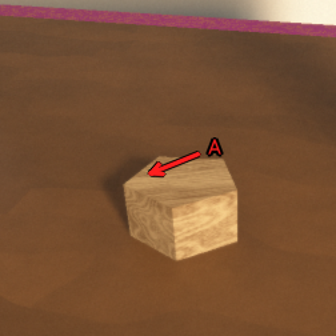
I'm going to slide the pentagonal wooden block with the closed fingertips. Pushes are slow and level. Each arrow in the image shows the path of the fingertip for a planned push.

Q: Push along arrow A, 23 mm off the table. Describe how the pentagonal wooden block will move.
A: It slides, and turns counterclockwise by about 30° (seen from above).
